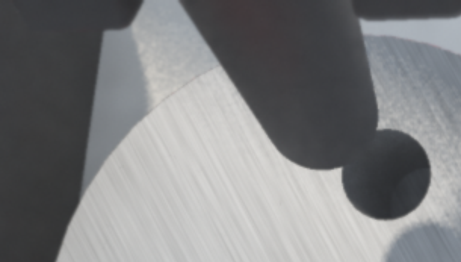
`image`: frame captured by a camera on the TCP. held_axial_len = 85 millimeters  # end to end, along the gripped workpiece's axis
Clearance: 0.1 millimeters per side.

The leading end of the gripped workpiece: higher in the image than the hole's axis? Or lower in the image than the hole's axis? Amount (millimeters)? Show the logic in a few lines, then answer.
Tip at (321, 114), hole at (386, 174)
Gap along the axis ≈ 33.0 mm
Pushed straight in, it lands at (386, 165)
Its miss has a component of 8.9 px up in the image
Scale that way ≈ 6.0 px/mm
Offset = 8.9 / 6.0 = 1.5 mm
So: Higher, 1.5 mm
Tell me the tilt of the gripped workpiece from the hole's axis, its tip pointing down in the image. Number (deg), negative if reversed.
2
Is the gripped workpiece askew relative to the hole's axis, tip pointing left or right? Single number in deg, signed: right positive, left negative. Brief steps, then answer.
Tip at (321, 114)
30 mm back along its center line: (285, 29)
If it were straight, that would be at (224, 37)
The difference has a component of 59.2 px right
At about 9.47 px/mm, that's 59.2 / 9.47 = 6.3 mm
Its tail end leans asin(6.3 / 30) = 12° that way, so its tip points left
So: -12
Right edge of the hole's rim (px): (431, 173)
